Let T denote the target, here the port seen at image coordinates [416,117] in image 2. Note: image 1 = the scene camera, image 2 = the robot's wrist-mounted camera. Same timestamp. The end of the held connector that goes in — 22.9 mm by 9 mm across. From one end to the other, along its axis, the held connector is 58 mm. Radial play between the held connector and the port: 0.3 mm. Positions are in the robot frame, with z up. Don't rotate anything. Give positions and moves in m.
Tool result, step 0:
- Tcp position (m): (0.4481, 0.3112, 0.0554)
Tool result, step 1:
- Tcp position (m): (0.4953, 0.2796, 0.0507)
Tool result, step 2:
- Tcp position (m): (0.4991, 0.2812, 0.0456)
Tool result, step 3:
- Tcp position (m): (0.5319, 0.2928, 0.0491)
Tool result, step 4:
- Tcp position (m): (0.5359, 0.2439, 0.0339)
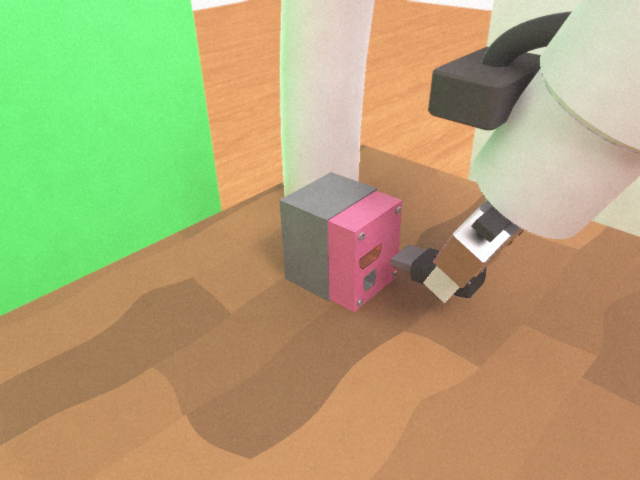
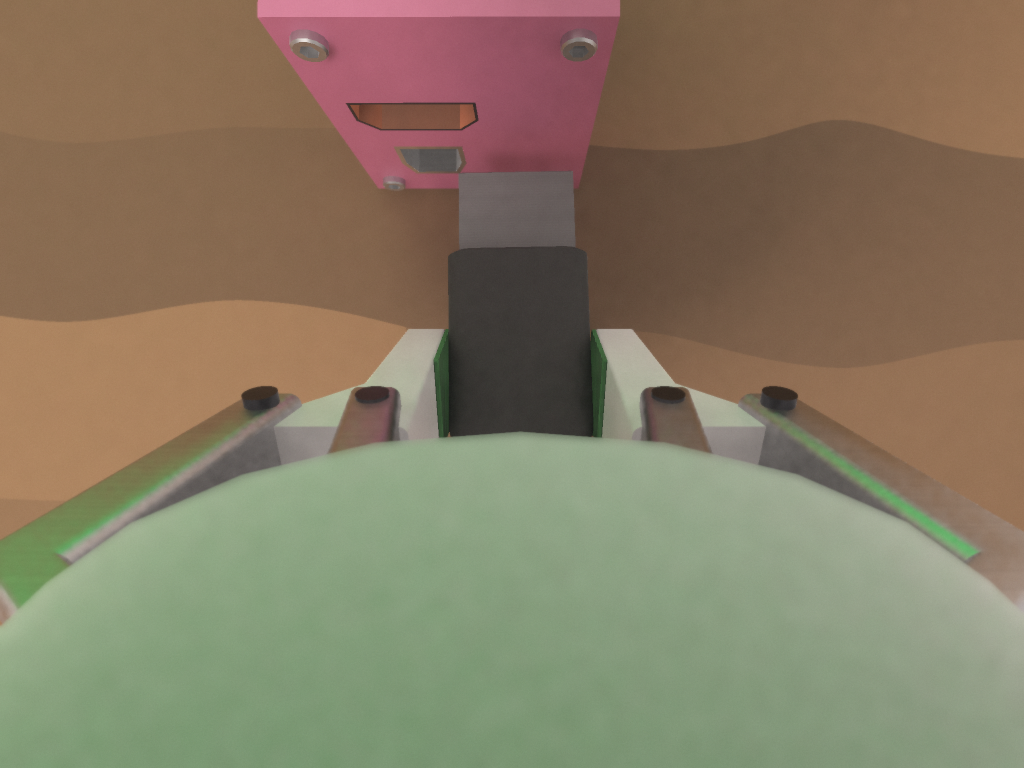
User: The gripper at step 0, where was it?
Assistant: (0.4481, 0.3112, 0.0554)

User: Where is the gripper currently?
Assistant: (0.5359, 0.2439, 0.0339)
